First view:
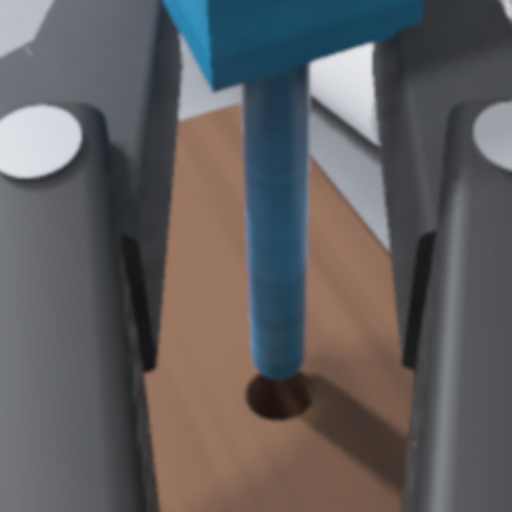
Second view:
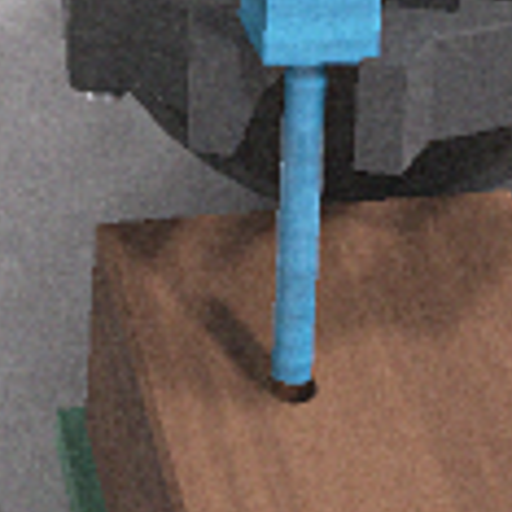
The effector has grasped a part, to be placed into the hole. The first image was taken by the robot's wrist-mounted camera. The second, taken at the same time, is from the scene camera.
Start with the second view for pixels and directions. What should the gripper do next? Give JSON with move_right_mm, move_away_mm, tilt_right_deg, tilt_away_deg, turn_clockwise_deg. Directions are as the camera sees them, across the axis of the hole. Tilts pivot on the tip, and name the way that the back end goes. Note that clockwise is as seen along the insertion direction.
{"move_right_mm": 0.2, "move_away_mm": 1.4, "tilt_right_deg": 2, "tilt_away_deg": -15, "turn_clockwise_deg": 0}
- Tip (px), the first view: [278, 353]
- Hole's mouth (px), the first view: [280, 392]
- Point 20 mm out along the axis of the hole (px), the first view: [261, 213]
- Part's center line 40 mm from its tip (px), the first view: [274, 22]
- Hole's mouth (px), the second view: [292, 385]
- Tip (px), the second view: [291, 373]
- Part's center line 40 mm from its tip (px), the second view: [306, 61]
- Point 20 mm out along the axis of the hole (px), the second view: [303, 256]
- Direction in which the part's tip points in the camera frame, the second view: [-0.02, 0.95, 0.30]
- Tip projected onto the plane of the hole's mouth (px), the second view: [289, 393]
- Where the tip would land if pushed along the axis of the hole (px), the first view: [280, 379]
